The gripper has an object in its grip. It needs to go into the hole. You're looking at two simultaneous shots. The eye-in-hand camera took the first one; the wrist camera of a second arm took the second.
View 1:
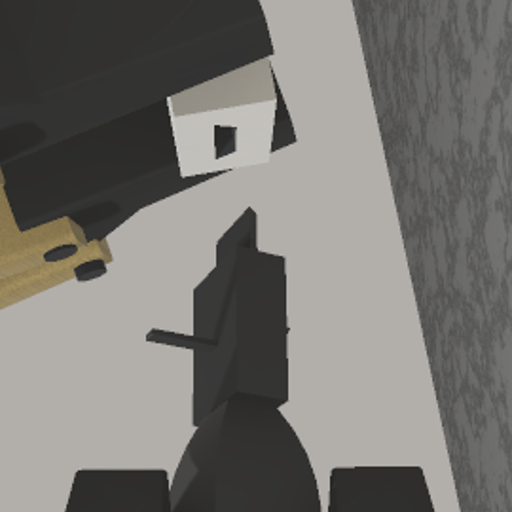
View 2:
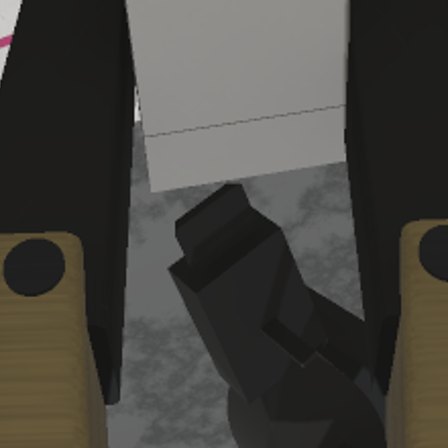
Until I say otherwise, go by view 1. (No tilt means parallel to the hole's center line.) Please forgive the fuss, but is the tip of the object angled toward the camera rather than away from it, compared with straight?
No
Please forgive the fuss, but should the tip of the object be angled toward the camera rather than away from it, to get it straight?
Yes
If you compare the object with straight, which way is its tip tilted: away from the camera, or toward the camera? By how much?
Away from the camera, 16 degrees
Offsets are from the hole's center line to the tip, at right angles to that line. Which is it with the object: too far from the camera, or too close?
Too far from the camera, 4.3 mm.
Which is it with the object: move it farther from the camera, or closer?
Move it closer to the camera, 4.3 mm.
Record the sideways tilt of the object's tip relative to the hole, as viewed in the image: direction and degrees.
Right, 9°
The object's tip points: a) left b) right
b
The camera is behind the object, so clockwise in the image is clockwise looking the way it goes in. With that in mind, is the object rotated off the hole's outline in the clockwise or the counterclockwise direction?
It's rotated off in the clockwise direction.
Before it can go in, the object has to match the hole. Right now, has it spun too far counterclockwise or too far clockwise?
clockwise
